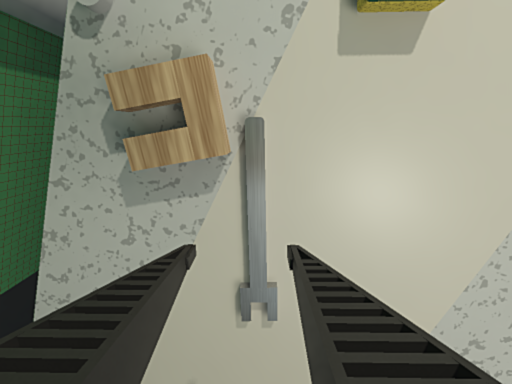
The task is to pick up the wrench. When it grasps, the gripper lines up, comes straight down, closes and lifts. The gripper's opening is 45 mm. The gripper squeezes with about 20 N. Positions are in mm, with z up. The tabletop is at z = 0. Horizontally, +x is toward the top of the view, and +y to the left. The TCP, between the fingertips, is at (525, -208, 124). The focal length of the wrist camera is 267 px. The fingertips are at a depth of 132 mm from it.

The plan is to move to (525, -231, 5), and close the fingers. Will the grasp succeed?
No

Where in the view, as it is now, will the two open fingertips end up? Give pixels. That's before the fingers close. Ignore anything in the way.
(251, 193) and (300, 193)

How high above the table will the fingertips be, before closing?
5 mm

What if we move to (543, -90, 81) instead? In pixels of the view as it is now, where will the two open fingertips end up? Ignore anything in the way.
(29, 192) and (97, 192)

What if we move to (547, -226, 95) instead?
(235, 194) and (313, 194)

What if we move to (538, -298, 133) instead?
(390, 234) and (492, 235)

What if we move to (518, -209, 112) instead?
(204, 252) and (286, 252)

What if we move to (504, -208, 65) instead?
(217, 240) and (278, 240)

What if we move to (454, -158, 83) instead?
(145, 315) and (207, 315)

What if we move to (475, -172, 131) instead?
(129, 344) and (214, 345)

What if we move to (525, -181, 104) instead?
(156, 233) and (235, 233)
